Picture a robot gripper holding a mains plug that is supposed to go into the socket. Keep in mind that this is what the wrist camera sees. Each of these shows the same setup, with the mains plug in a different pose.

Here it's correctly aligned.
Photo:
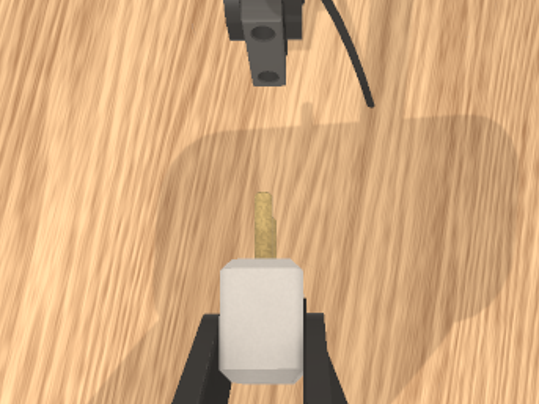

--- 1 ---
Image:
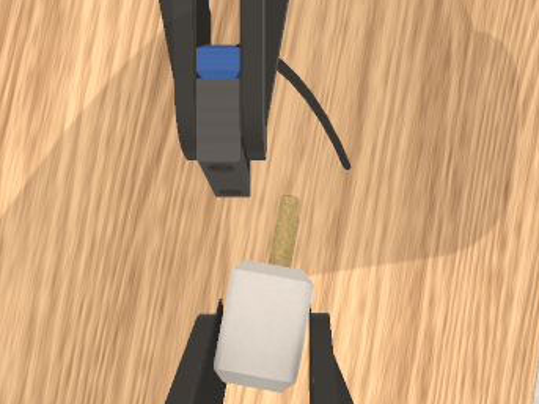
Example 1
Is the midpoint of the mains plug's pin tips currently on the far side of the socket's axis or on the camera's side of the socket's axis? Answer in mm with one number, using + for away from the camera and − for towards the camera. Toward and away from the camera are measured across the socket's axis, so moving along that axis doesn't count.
2.6
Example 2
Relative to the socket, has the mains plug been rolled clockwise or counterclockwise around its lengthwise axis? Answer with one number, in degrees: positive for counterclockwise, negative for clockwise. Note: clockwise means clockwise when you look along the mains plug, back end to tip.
1
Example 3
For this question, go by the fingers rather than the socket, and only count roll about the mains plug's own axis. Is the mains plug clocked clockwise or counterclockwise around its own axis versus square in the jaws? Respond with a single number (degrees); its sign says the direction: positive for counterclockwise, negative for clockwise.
0
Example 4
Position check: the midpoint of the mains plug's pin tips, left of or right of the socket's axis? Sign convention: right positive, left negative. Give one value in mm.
16.4
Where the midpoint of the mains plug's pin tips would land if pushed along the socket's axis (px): [291, 185]

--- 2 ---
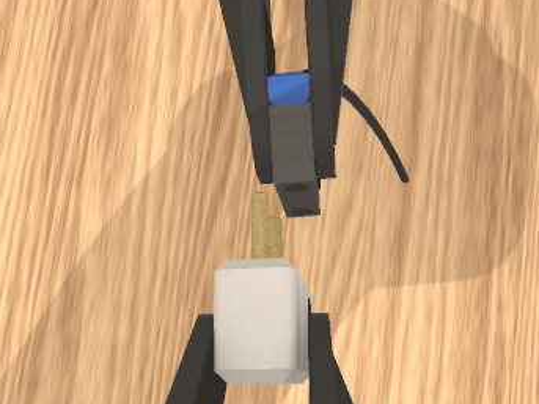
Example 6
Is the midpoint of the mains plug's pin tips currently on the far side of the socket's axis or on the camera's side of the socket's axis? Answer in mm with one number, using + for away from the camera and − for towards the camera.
1.7
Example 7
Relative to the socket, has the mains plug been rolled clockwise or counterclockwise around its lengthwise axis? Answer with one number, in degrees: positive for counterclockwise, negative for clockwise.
3
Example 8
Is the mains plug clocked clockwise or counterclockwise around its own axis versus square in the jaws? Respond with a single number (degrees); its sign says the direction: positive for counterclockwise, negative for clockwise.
7
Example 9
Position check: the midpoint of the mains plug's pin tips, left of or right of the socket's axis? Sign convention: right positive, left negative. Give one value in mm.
-8.3
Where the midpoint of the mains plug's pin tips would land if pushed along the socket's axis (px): [267, 204]

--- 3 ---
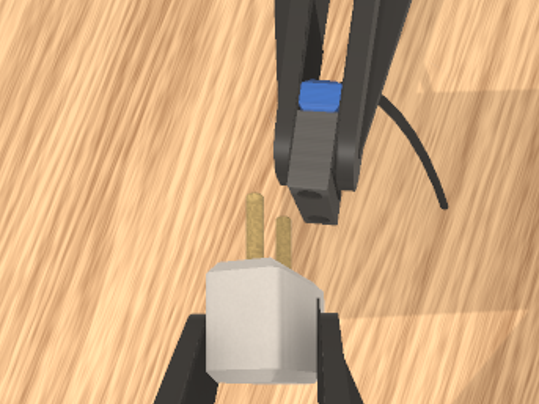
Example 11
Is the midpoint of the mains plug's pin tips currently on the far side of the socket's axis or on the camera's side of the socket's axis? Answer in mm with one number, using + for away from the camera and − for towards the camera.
1.6
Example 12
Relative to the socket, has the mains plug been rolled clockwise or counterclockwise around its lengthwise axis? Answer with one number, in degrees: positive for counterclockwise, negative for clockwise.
11
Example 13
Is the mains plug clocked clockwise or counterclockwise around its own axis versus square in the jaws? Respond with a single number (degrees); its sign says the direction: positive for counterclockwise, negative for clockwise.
19
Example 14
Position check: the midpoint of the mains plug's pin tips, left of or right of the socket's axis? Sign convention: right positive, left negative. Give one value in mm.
-11.5
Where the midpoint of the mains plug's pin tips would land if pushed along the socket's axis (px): [270, 203]

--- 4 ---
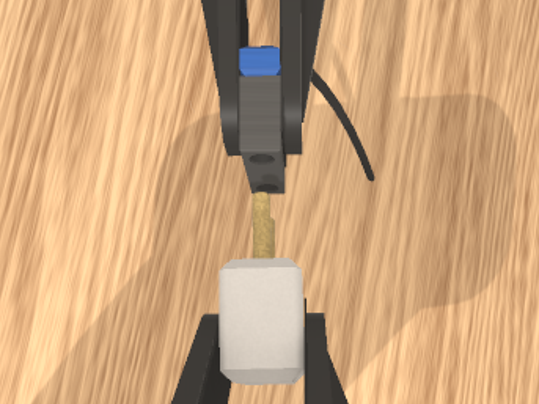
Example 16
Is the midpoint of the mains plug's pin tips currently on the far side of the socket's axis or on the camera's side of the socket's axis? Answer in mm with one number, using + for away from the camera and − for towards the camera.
0.4
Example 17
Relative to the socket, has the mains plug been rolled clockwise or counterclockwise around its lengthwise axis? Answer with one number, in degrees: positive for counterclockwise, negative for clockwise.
0
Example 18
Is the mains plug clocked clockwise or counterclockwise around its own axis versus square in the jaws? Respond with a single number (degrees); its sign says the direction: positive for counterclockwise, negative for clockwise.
0
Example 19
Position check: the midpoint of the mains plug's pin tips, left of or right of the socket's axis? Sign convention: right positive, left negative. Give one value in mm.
-0.3
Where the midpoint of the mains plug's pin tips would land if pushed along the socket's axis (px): [263, 175]

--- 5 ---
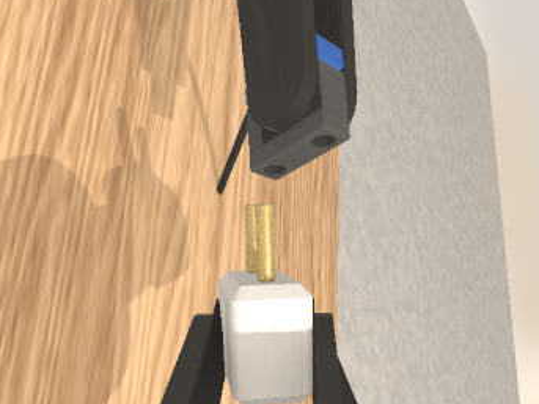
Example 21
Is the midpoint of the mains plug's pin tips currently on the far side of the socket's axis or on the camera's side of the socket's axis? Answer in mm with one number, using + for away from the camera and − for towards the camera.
-11.8
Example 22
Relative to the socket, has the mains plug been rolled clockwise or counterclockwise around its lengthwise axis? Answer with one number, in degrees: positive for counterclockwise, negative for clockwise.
33
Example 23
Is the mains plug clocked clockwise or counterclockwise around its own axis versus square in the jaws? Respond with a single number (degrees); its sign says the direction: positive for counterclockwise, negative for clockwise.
-13
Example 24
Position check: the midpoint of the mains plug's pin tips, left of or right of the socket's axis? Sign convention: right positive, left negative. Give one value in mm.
-11.0
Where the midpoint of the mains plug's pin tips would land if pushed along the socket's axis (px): [253, 136]

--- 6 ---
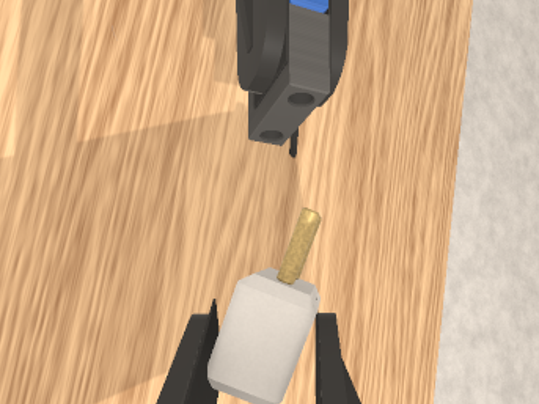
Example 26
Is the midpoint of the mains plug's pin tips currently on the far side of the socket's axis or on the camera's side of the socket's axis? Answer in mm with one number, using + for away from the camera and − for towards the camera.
2.9
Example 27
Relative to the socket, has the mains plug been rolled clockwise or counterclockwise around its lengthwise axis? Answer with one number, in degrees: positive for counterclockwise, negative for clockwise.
24
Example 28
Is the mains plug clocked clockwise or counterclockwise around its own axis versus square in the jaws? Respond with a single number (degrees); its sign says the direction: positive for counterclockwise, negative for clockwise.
3
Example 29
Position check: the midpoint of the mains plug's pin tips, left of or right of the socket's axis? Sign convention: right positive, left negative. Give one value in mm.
6.6
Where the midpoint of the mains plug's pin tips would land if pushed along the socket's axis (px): [312, 124]

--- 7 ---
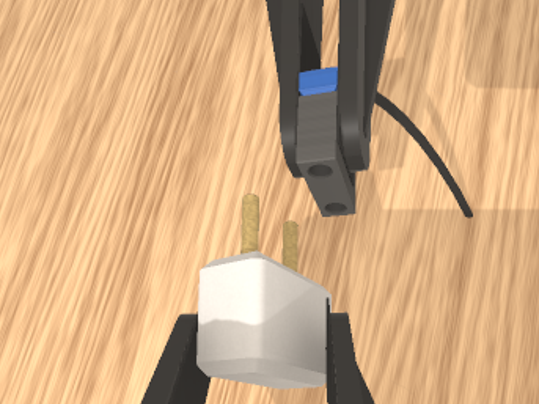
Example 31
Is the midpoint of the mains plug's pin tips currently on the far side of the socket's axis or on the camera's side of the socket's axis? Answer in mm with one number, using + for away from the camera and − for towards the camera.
4.2
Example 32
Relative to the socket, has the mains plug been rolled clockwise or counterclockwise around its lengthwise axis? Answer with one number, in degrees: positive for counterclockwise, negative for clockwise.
15
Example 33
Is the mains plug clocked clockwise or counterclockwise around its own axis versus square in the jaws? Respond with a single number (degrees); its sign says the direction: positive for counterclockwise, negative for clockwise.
30
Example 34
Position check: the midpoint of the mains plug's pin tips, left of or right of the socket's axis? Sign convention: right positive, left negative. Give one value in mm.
-14.8
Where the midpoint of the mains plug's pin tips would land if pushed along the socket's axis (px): [272, 196]
